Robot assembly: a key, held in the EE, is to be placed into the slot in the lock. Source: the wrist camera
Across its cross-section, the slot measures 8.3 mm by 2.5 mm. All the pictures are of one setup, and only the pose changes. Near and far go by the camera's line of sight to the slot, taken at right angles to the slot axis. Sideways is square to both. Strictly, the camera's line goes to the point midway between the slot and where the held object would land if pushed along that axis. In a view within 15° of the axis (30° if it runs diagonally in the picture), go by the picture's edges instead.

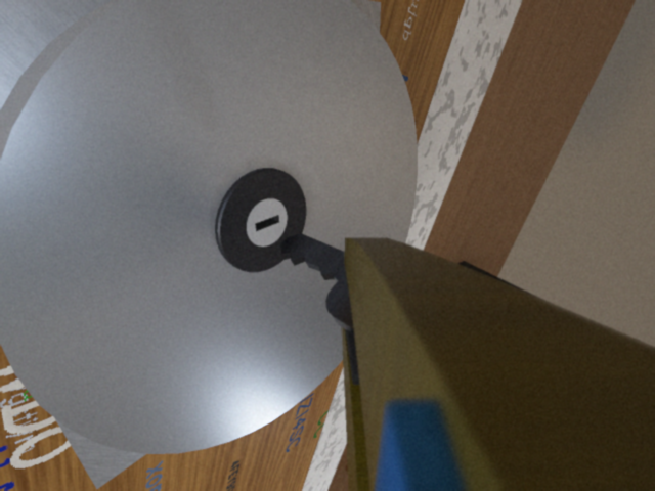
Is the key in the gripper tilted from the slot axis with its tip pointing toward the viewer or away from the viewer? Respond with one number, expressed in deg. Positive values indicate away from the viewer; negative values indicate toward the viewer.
2
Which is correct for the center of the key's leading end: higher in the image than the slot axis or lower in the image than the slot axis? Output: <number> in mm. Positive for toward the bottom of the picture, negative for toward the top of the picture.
3
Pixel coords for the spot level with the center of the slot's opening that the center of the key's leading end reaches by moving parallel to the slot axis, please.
(259,230)

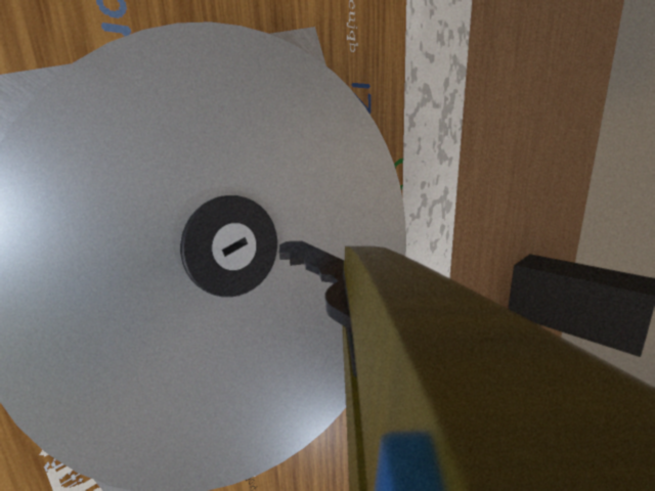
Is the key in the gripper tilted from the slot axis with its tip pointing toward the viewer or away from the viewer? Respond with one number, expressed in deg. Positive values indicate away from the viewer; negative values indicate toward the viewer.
-9
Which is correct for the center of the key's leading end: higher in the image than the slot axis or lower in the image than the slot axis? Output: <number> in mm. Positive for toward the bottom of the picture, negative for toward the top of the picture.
-2
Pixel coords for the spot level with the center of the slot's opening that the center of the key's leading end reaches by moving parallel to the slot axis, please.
(245,240)

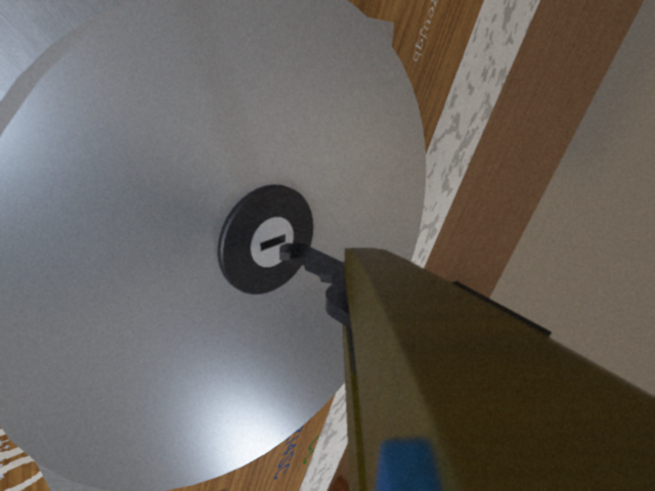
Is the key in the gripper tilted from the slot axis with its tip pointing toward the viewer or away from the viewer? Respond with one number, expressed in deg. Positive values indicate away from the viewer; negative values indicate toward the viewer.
0
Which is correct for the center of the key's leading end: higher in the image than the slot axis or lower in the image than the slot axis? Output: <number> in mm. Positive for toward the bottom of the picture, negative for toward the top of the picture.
0
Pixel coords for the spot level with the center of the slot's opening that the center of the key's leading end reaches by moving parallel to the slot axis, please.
(273,242)

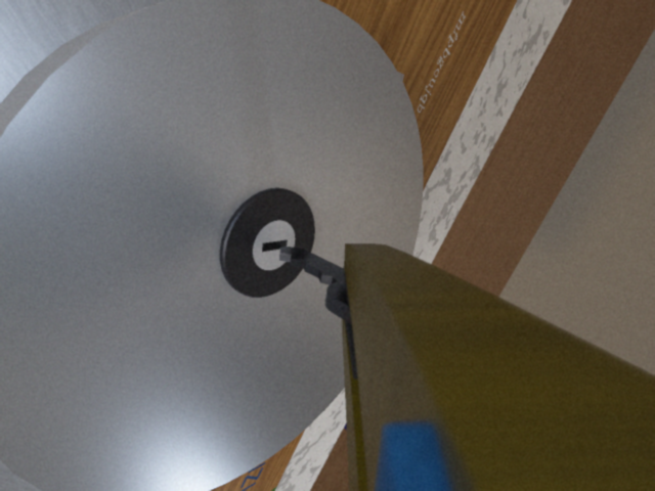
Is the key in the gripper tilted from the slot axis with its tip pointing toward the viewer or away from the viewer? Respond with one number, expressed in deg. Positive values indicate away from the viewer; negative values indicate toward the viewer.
0
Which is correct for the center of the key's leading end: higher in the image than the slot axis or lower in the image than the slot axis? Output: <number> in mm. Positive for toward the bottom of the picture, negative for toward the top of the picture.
0
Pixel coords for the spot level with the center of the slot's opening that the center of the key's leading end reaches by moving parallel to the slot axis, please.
(274,245)

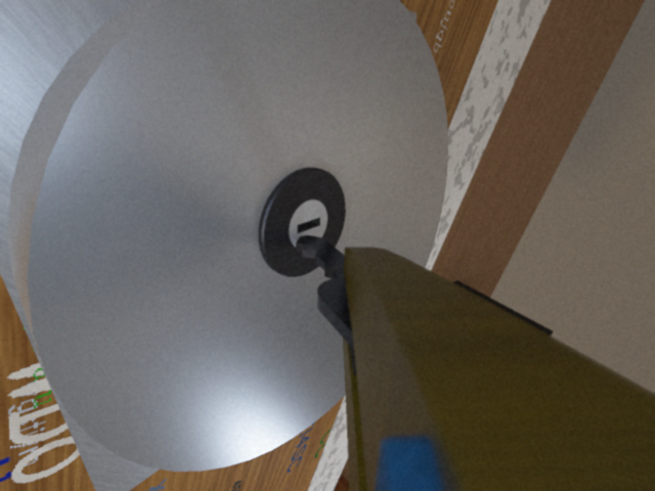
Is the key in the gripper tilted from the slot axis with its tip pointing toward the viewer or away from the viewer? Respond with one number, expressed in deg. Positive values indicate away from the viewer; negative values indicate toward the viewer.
12
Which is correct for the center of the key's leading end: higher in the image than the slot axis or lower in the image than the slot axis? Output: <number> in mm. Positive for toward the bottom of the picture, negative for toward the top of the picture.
4
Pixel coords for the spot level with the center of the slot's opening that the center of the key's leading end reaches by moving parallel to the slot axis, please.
(302,238)

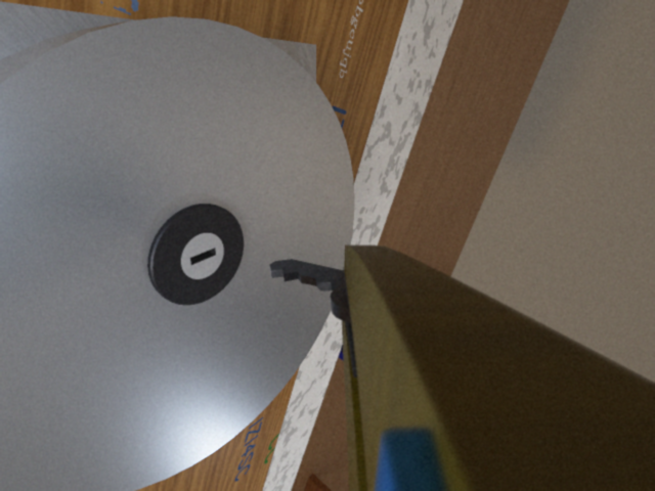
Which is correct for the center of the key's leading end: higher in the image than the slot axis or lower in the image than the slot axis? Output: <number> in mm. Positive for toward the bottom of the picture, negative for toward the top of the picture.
-5
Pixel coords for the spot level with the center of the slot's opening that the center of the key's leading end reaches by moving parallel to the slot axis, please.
(213,240)

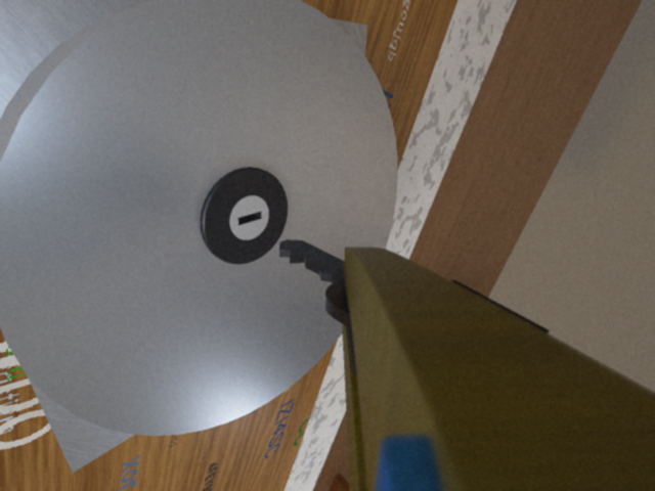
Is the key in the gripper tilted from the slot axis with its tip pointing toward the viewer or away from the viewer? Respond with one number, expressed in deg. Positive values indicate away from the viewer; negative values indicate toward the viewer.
-1
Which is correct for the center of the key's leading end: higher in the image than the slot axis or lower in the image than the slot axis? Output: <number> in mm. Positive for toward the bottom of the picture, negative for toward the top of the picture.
3
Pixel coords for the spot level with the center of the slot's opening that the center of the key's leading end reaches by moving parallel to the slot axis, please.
(237,221)

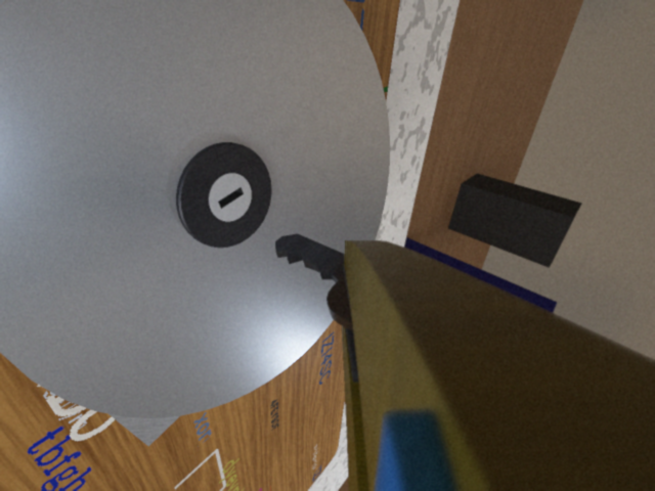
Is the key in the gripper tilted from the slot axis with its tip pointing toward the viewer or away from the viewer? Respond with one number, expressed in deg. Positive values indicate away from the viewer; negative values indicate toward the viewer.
-2
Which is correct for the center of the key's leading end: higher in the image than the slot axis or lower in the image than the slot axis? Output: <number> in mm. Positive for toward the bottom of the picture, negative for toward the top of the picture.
6
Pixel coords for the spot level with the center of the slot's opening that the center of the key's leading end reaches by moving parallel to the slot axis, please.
(230,220)
